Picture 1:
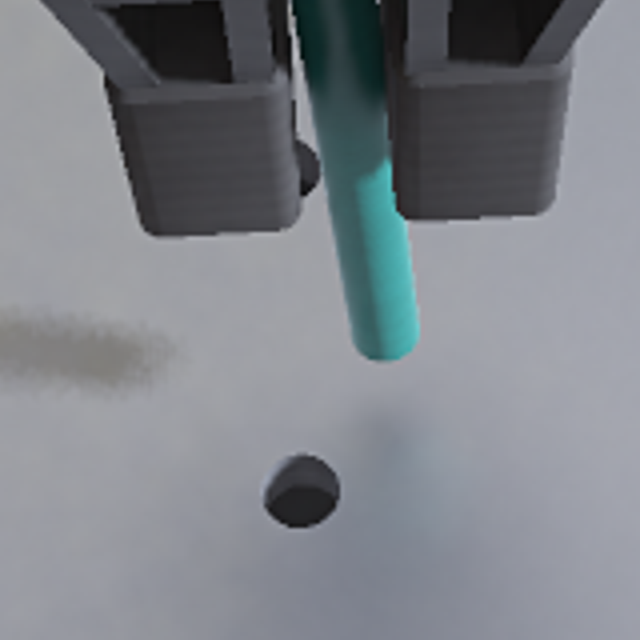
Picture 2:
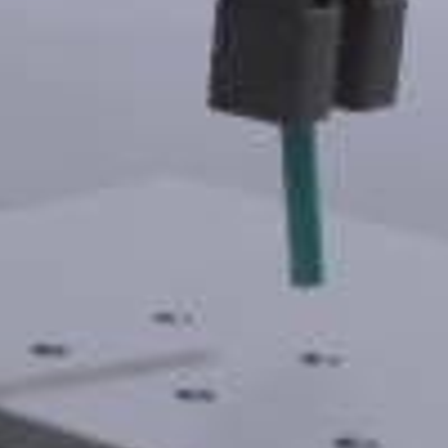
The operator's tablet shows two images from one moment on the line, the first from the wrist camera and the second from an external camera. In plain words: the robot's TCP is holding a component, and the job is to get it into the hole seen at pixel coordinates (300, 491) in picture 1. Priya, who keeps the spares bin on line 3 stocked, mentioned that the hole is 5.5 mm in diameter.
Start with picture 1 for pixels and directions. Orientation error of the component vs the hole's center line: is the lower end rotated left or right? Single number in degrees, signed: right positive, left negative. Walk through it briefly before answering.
Lower end at (385, 334)
30 mm back along its center line: (340, 37)
If it were straight, that would be at (379, 91)
The difference has a component of 34.1 px left
At about 18.48 px/mm, that's 34.1 / 18.48 = 1.8 mm
Its rear end leans asin(1.8 / 30) = 3° that way, so its lower end points right
Final answer: +3
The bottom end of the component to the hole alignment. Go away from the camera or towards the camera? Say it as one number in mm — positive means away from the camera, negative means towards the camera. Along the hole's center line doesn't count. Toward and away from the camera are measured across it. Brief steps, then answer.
Picture 1: lower end at (385, 334), hole at (300, 491)
Picture 2: lower end at (307, 284), hole at (319, 359)
Let g be the gap along the axis, d the offset away from picture 1's camera, and s the offset to the right in picture 1
s ≈ 6.6 mm
In picture 1 it looks 9.6 mm out along the axis: 0.37 g + 0.93 d - 0.06 s = 9.6
In picture 2 it looks 10.2 mm out along the axis: 0.96 g + 0.17 d + 0.23 s = 10.2
Solving: g = 7.7 mm, d = 7.7 mm
Final answer: -7.7
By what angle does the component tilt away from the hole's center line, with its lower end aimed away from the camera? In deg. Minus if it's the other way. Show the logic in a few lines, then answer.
If it were straight, the component would be seen about 26° from end-on
It's seen about 33° from end-on
Its rear end leans 33 - 26 = 7° away from the camera, so its lower end points towards the camera
Final answer: -7
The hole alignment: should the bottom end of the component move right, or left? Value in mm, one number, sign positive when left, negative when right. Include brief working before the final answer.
Lower end at (385, 334), hole at (300, 491)
Gap along the axis ≈ 7.7 mm
Pushed straight in, it lands at (386, 382)
Its miss has a component of 94.4 px right
Scale that way ≈ 14.38 px/mm
Offset = 94.4 / 14.38 = 6.6 mm
Final answer: +6.6
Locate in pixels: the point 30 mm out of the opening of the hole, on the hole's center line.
(274, 293)
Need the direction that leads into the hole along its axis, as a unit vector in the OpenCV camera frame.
[-0.02, 0.35, 0.93]
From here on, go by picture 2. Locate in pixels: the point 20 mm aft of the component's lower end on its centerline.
(298, 141)
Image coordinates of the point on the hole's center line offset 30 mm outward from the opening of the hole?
(338, 141)
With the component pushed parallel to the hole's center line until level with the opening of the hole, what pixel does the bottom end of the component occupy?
(303, 338)
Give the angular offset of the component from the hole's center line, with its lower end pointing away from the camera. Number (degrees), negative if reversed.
-1
